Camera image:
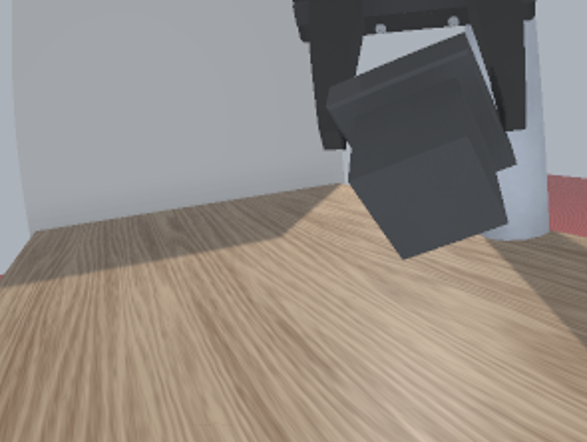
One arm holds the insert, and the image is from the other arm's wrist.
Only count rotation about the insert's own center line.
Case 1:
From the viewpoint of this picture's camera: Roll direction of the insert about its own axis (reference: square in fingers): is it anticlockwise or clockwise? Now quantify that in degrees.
18 degrees anticlockwise
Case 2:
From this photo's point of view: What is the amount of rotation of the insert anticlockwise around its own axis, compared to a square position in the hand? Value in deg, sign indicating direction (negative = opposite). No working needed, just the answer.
18
